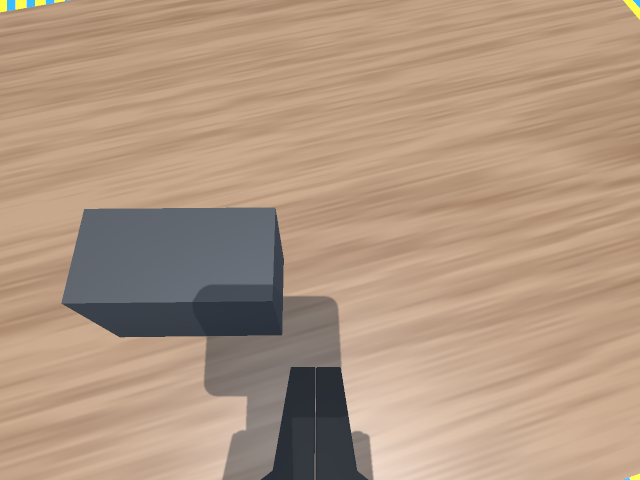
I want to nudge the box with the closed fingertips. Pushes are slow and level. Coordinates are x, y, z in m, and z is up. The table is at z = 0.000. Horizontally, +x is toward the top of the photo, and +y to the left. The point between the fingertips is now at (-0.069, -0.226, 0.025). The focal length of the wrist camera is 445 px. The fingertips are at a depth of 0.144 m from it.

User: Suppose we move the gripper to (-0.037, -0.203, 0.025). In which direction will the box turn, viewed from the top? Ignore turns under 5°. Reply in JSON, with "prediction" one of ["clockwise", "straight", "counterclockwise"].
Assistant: {"prediction": "counterclockwise"}

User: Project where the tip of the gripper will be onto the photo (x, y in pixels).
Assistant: (252, 291)

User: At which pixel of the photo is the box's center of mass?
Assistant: (191, 277)

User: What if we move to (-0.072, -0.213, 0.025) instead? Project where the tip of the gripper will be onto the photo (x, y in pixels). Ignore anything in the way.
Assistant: (276, 394)

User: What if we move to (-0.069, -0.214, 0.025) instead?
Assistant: (278, 385)

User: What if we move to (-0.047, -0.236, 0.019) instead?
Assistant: (345, 324)

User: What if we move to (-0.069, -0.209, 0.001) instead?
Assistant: (271, 393)

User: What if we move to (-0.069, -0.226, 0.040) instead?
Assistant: (315, 378)
